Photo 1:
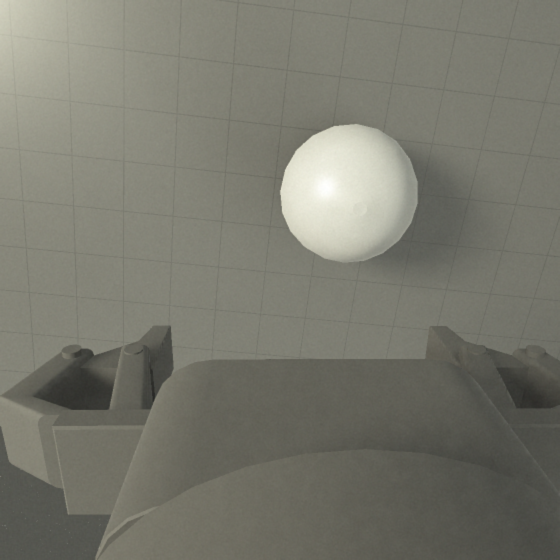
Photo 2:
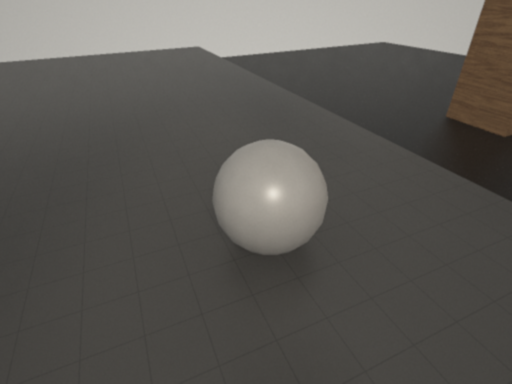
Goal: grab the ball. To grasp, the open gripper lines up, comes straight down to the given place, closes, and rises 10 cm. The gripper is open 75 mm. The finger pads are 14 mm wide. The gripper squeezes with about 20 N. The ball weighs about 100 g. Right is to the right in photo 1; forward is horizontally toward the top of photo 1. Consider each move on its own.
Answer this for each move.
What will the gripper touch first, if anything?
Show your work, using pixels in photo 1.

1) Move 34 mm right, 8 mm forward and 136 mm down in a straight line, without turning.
Path of the gripper's tip: [300, 347] to [345, 215]
Height above the table: 154 mm to 18 mm
After 136 mm, the body of the gripper hits the ball at [358, 218].
Answer: The ball

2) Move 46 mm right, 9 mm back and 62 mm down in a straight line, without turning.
Path of the gripper's tip: [300, 347] to [400, 296]
Height above the table: 154 mm to 92 mm
Nothing is in the way.
Answer: Nothing
